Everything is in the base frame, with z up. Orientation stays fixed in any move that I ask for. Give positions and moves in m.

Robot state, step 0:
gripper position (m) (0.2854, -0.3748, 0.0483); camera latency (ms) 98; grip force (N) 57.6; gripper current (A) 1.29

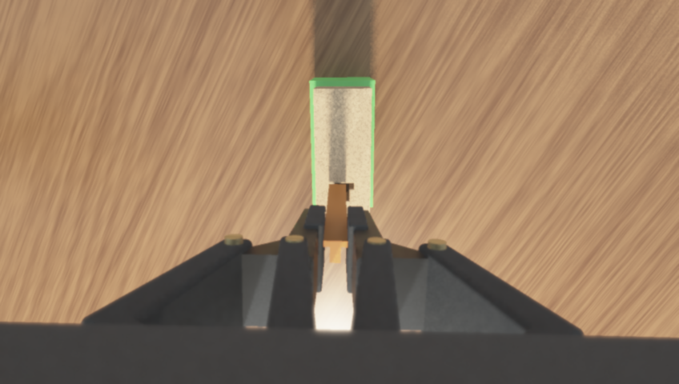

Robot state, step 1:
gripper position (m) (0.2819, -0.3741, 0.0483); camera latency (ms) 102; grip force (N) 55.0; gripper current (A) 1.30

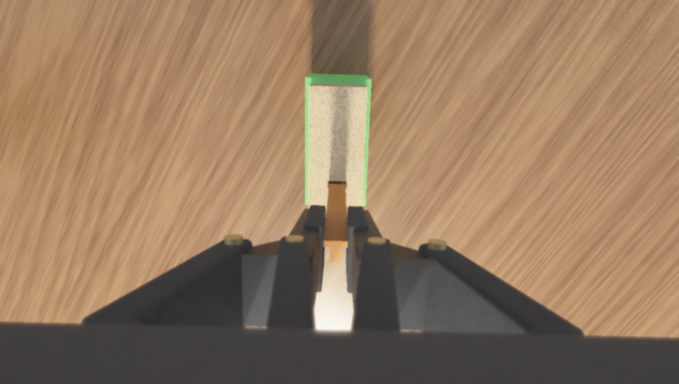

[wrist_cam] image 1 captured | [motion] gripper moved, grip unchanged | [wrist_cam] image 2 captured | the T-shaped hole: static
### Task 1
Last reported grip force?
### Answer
55.0 N

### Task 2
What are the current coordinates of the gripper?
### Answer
(0.2819, -0.3741, 0.0483)

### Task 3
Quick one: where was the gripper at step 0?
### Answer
(0.2854, -0.3748, 0.0483)
